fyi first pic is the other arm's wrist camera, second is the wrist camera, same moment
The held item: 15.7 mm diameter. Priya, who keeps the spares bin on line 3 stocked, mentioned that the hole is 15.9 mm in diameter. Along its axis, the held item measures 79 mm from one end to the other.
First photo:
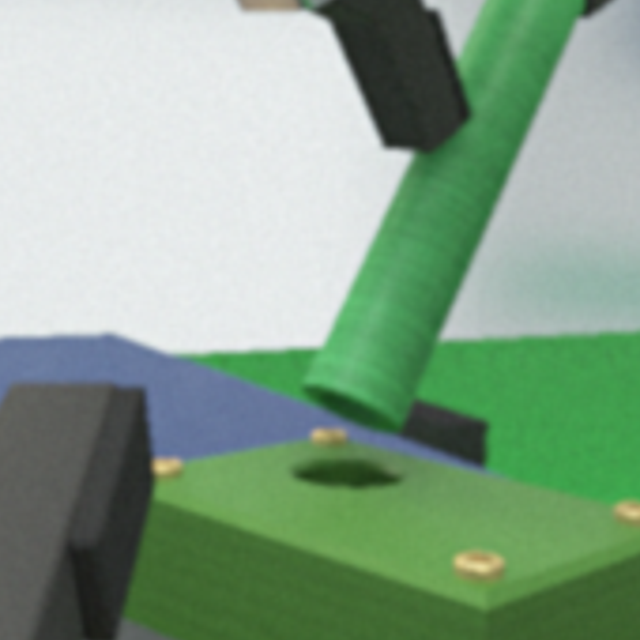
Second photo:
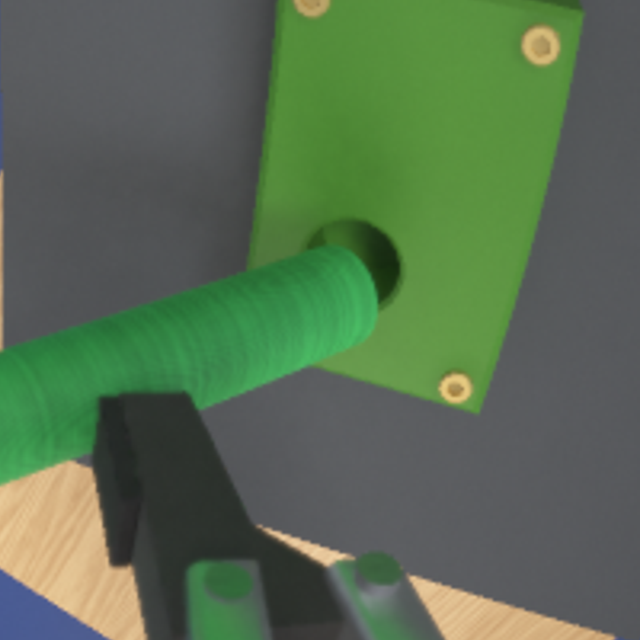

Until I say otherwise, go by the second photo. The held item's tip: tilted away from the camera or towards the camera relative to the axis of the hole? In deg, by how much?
Towards, 7.7°
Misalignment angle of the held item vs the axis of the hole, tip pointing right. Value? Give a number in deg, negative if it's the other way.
32.5
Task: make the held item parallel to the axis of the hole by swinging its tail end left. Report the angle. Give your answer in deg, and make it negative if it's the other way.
-32.5
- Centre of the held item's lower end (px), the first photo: (350, 409)
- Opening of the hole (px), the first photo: (348, 472)
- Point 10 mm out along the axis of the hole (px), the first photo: (351, 405)
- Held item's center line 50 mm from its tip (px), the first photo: (477, 130)
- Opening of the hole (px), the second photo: (350, 267)
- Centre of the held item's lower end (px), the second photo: (339, 295)
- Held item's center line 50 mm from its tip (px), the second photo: (53, 399)
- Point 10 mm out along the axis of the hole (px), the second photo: (338, 296)
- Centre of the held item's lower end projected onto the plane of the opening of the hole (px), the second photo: (351, 268)
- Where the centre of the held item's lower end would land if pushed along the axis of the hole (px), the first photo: (347, 472)
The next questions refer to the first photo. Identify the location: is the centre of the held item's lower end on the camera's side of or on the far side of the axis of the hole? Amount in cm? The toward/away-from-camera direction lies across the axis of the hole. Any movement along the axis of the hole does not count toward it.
0.00 cm
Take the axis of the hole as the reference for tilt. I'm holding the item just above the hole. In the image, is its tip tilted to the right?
No
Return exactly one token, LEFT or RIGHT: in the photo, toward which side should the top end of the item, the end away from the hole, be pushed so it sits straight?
LEFT
